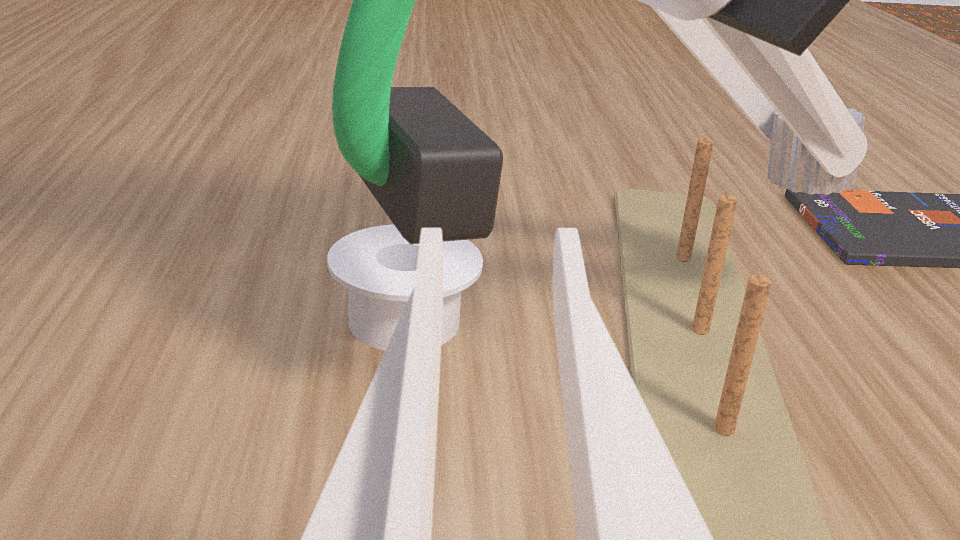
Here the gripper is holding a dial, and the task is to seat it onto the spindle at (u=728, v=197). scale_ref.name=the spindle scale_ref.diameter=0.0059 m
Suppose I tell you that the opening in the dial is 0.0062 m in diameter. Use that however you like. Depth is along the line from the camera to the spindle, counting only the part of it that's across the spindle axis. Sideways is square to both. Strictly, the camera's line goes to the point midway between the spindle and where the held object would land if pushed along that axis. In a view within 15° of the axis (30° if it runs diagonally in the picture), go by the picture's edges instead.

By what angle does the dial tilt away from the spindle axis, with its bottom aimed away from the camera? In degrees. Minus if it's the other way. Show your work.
If it were straight, the dial would be seen about 71° from end-on
It's seen about 71° from end-on
Its top leans 71 - 71 = 0°
Final answer: 0
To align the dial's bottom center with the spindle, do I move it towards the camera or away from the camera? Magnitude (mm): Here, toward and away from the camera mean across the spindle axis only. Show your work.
Bottom at (810, 179), spindle at (728, 197)
Gap along the axis ≈ 1.6 mm
Pushed straight on, it lands at (809, 184)
Its miss has a component of 27.4 px away from the camera
Scale that way ≈ 1.08 px/mm
Offset = 27.4 / 1.08 = 25.4 mm
Final answer: Towards, 25.4 mm
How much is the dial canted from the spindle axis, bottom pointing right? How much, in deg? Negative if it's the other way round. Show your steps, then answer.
Bottom at (810, 179)
10 mm back along its center line: (814, 151)
If it were straight, that would be at (817, 151)
The difference has a component of 3.4 px left
At about 3.21 px/mm, that's 3.4 / 3.21 = 1.1 mm
Its top leans asin(1.1 / 10) = 6° that way, so its bottom points right
Final answer: 6
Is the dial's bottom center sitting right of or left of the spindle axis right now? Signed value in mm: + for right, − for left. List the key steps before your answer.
Bottom at (810, 179), spindle at (728, 197)
Gap along the axis ≈ 1.6 mm
Pushed straight on, it lands at (809, 184)
Its miss has a component of 75.8 px right
Scale that way ≈ 3.19 px/mm
Offset = 75.8 / 3.19 = 23.8 mm
Final answer: 23.8
